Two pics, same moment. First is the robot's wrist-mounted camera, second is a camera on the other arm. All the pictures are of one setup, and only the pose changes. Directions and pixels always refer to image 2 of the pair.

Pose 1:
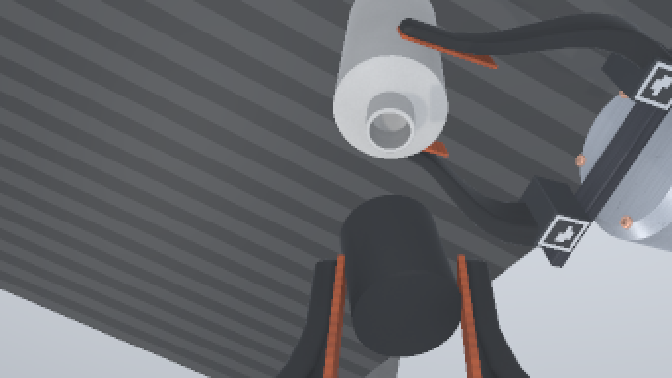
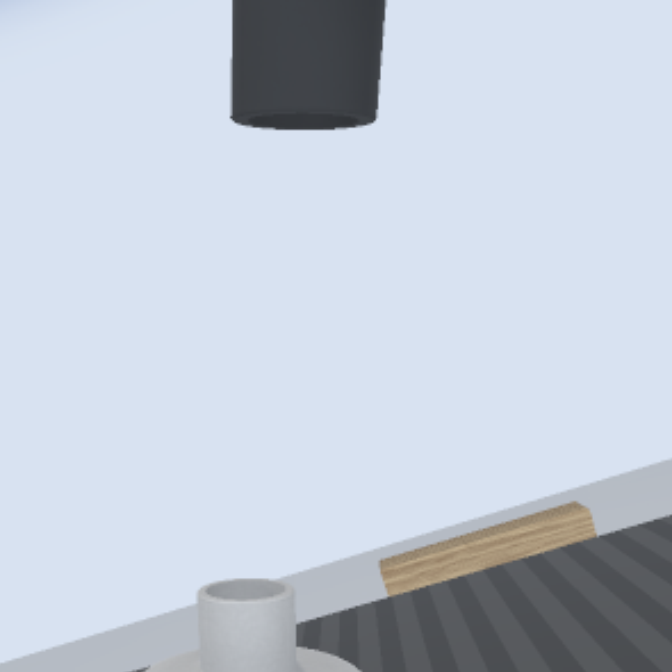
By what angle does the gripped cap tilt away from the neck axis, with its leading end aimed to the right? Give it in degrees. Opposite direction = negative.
-4
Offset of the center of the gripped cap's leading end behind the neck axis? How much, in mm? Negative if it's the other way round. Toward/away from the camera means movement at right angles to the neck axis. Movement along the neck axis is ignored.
4.6
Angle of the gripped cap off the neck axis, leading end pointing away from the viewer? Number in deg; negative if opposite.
9

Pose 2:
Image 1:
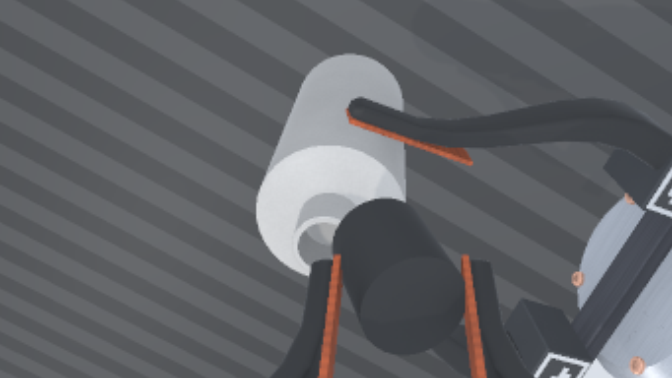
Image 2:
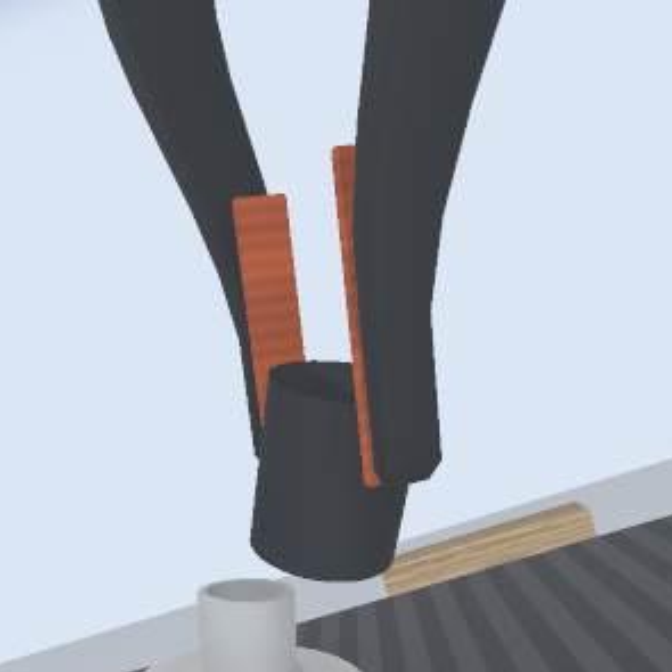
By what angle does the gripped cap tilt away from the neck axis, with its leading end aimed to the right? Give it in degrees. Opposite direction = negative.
-8
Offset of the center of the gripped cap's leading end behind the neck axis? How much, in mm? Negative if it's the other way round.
-7.6
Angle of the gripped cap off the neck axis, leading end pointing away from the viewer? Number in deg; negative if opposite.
15

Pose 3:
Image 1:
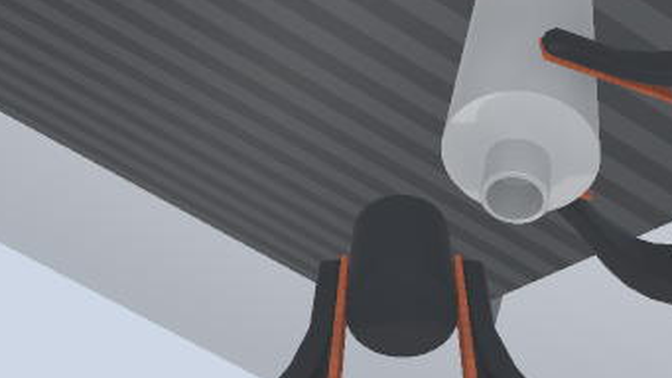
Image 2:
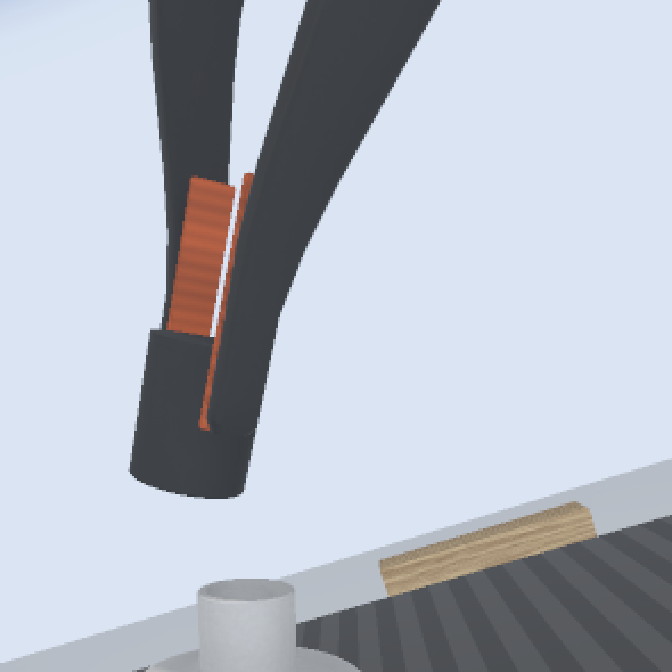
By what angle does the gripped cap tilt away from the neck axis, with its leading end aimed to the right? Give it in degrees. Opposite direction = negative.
-13
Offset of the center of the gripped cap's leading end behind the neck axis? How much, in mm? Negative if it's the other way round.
19.9
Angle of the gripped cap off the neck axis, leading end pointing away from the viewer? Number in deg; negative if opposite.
7

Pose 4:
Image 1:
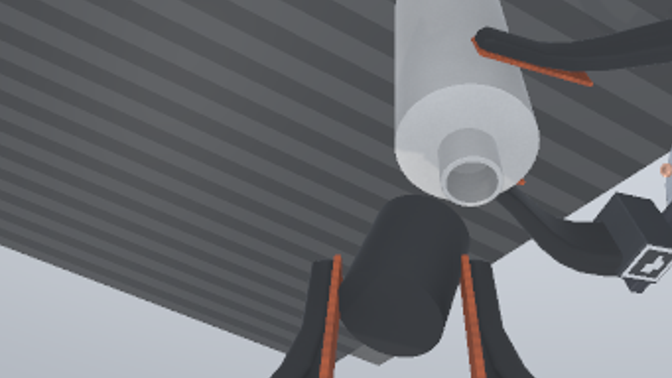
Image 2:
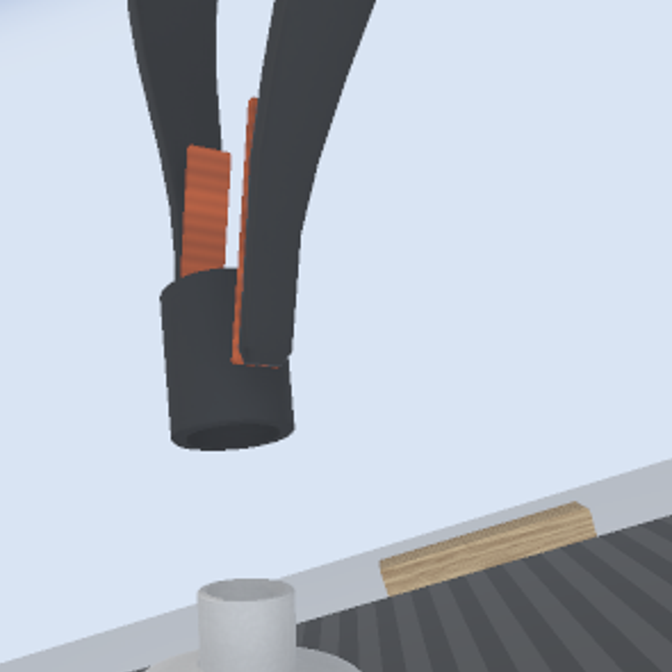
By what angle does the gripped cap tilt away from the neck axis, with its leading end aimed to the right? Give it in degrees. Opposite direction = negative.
3
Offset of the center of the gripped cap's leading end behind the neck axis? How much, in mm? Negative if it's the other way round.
12.8
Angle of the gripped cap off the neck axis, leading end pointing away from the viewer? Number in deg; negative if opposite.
-17
